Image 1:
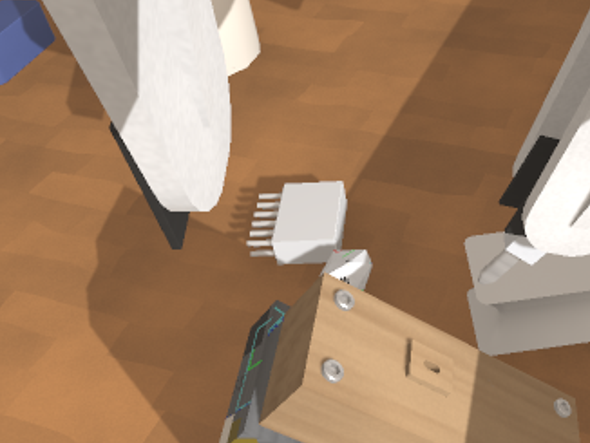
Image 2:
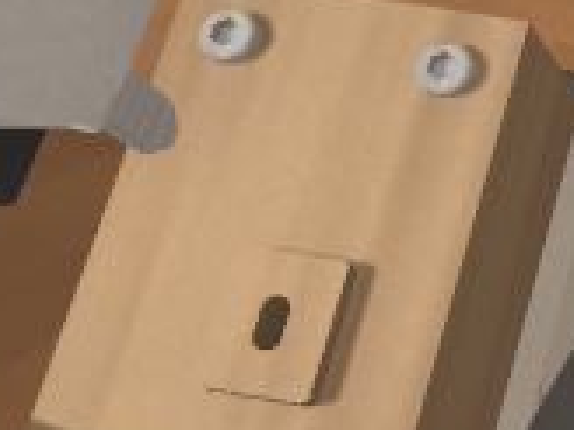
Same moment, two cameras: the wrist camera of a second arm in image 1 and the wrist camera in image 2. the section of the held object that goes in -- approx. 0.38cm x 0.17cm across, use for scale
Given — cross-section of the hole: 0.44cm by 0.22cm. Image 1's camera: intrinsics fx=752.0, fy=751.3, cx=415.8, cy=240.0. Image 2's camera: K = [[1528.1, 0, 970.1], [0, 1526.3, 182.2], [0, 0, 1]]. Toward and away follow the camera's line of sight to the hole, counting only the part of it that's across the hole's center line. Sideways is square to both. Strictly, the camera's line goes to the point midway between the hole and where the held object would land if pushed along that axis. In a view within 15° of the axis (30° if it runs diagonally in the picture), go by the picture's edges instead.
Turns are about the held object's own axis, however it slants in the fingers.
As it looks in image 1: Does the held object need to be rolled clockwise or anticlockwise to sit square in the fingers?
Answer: anticlockwise
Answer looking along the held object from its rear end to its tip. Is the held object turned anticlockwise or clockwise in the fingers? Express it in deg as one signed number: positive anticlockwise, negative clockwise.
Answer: -11
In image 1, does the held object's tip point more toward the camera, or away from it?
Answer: away
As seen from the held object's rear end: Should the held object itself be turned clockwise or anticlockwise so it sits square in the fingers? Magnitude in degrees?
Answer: 11° anticlockwise
